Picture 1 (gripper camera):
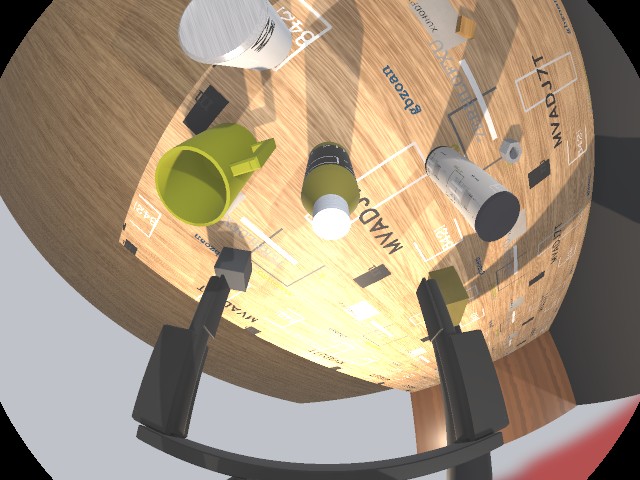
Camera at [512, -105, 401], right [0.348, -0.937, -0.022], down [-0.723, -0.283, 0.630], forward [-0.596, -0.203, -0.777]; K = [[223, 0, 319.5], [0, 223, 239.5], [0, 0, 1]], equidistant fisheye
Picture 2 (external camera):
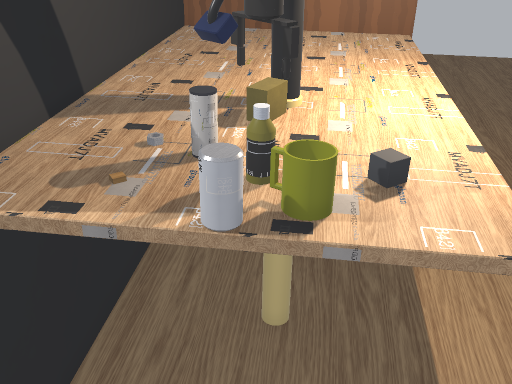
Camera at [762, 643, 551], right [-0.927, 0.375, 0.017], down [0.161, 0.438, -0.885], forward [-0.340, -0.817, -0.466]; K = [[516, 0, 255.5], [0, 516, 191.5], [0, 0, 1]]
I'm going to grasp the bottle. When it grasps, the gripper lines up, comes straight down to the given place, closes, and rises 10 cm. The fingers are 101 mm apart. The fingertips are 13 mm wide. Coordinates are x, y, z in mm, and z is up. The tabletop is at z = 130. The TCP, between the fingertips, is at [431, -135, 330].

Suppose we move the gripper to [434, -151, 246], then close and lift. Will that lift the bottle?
Yes.

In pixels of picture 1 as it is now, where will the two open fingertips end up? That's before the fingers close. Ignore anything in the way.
[281, 204] and [404, 207]

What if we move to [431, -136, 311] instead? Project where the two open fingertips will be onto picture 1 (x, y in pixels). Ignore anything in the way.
[239, 257] and [410, 259]

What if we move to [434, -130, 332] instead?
[217, 278] and [415, 282]
